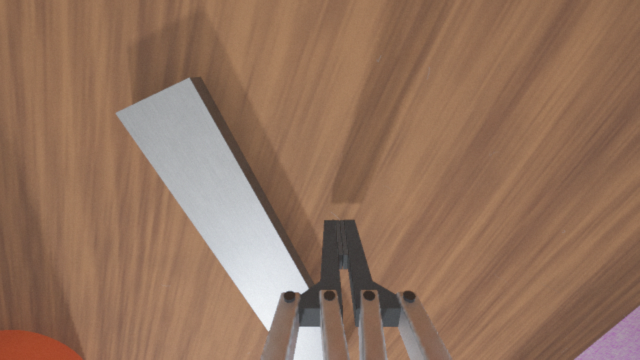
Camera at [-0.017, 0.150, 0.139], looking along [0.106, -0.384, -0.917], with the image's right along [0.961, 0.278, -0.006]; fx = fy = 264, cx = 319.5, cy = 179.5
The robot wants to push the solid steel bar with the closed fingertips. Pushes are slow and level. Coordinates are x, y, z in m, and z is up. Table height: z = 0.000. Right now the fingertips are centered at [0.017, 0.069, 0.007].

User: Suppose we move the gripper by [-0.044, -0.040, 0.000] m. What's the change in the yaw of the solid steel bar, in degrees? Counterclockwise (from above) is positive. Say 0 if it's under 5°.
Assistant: 0

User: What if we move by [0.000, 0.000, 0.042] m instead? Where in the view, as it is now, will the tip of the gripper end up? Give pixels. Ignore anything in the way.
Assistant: [345, 280]

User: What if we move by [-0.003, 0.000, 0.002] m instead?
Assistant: [335, 227]

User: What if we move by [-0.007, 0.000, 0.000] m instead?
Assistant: [327, 223]
